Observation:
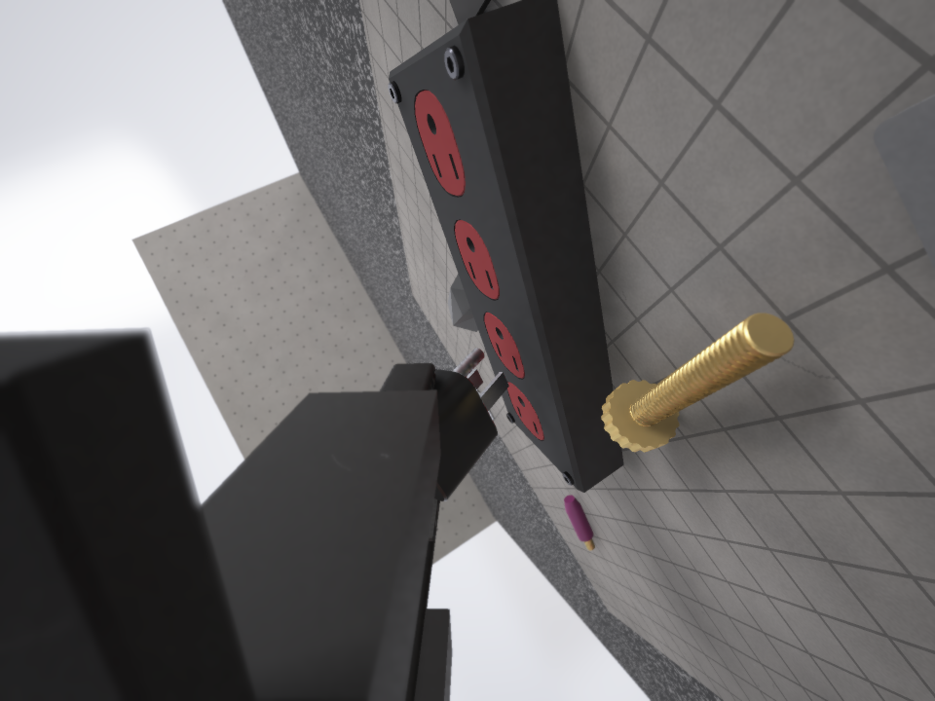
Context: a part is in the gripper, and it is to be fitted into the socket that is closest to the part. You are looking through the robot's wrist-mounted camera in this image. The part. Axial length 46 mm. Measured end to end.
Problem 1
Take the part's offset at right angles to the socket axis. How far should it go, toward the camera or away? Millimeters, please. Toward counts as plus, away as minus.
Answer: -4 mm
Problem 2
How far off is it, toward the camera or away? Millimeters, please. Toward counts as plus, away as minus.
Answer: +4 mm
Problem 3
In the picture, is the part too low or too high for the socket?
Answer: It's too low in the picture.
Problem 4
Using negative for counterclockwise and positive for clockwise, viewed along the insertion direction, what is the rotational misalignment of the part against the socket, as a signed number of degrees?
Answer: -8°
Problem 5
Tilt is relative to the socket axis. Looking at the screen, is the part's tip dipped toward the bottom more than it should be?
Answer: No
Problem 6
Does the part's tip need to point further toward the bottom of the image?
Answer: Yes
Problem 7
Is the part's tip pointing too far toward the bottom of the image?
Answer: No
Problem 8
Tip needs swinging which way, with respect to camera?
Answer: Toward the camera.
